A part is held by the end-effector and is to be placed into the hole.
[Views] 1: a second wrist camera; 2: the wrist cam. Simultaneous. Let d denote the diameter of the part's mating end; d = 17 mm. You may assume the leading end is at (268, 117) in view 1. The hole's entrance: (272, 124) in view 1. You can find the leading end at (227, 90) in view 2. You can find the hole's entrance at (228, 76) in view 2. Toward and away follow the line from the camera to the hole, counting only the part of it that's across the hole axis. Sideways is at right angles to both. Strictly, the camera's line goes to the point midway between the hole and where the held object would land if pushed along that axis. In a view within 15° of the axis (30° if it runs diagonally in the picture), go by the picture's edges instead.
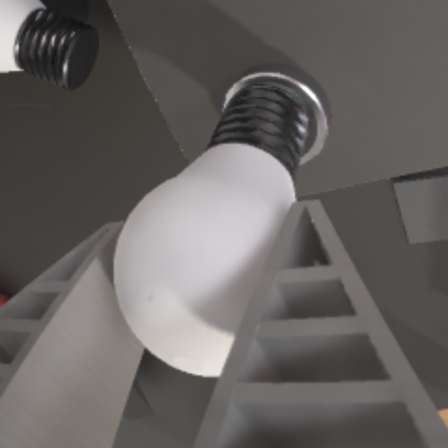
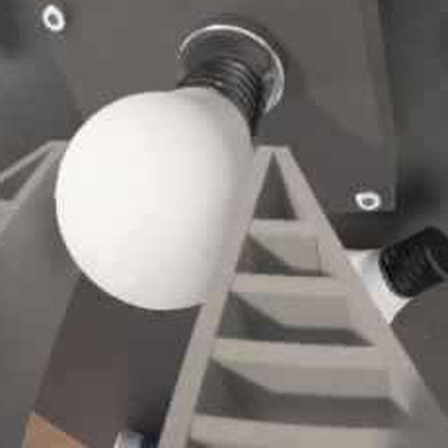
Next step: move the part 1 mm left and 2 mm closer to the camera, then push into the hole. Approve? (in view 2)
No. Swing the part's back end 3.8° right and 8.3° farther from the camera, pivoting on its leading end. Then make that move, and guide it straight in.
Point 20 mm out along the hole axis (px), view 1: (241, 186)
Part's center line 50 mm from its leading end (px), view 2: (123, 269)
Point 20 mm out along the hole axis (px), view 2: (197, 143)
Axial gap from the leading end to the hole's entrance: 1 mm
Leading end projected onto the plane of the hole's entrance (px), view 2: (229, 86)
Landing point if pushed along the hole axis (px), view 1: (270, 114)
